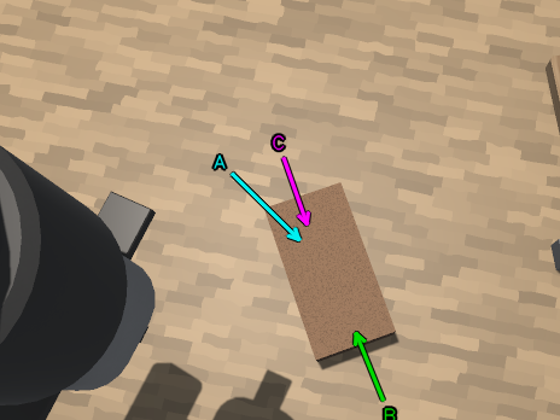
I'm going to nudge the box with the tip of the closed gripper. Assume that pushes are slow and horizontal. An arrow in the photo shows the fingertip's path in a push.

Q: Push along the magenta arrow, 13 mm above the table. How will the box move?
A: It slides along with almost no turn.
